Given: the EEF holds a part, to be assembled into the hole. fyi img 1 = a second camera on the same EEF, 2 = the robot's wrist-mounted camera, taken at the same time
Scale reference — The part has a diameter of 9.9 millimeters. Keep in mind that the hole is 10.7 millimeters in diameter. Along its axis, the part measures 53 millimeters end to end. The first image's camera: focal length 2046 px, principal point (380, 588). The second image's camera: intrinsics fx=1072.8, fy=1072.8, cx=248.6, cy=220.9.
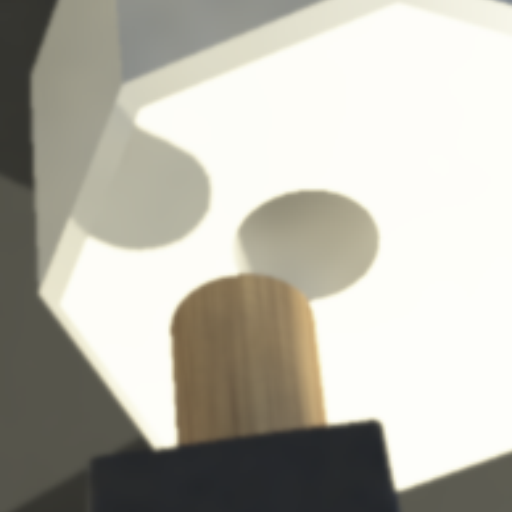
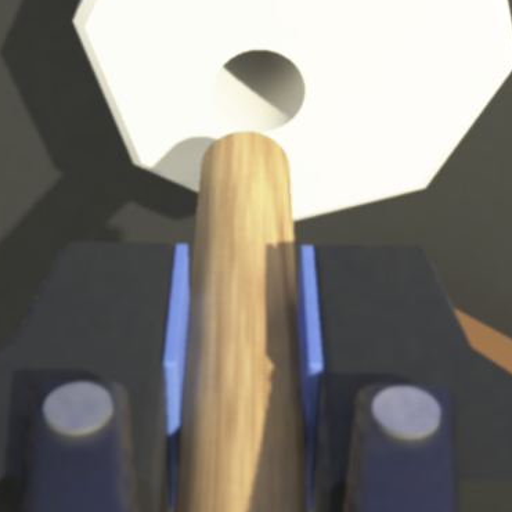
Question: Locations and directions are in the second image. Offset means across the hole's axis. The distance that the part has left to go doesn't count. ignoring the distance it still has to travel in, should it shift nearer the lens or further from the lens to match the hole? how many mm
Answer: nearer the lens, 5.1 mm
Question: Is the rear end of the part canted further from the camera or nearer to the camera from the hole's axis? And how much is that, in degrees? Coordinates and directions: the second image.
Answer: further, 1°
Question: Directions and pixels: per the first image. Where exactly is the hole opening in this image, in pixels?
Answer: (306, 247)
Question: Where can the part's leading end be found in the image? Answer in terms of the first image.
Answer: (242, 327)
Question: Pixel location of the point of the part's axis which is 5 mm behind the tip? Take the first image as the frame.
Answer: (247, 380)
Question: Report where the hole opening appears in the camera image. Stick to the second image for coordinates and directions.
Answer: (259, 91)
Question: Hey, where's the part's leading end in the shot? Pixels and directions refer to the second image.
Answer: (245, 169)
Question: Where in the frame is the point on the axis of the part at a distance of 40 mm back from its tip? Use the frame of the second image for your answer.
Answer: (241, 438)
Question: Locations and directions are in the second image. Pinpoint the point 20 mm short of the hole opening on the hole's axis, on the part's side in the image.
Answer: (260, 183)
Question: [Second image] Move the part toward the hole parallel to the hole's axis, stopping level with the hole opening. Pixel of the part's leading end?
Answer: (245, 130)
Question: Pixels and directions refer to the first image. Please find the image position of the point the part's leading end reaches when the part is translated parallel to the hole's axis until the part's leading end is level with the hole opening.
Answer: (231, 241)
